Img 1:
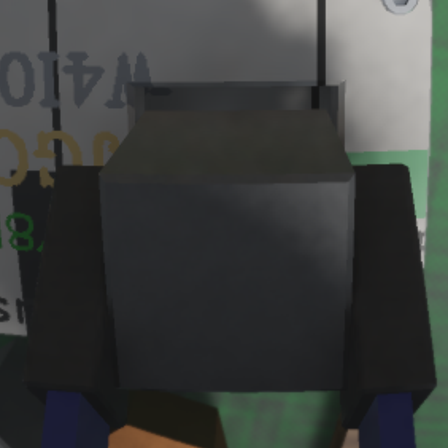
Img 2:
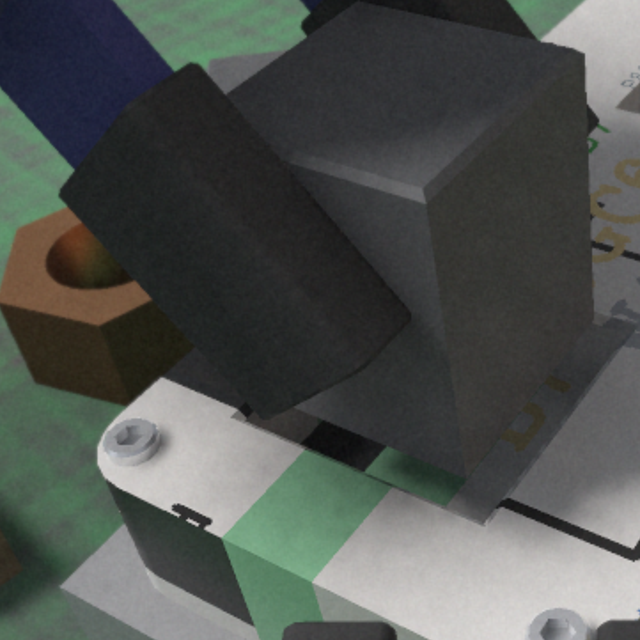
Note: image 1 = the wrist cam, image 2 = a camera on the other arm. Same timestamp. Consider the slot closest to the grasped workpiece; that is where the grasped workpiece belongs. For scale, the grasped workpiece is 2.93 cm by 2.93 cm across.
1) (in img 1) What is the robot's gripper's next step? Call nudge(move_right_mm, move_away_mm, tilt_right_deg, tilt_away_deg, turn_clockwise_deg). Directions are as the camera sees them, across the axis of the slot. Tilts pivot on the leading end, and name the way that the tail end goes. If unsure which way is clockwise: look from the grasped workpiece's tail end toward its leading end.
nudge(-0.1, -1.0, 0, 0, 0)
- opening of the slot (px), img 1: (236, 187)
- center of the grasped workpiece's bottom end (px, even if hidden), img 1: (236, 195)
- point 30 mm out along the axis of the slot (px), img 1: (230, 257)
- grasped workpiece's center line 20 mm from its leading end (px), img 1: (233, 239)
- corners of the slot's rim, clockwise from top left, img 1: (132, 88), (338, 86), (335, 276), (141, 277)
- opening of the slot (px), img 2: (439, 370)
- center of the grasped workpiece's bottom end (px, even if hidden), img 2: (430, 360)
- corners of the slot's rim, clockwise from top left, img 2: (242, 414), (404, 255), (626, 328), (483, 517)
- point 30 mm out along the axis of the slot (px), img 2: (406, 162)
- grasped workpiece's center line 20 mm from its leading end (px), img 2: (409, 227)
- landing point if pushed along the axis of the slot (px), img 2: (432, 368)
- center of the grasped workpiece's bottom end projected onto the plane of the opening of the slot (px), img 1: (237, 192)
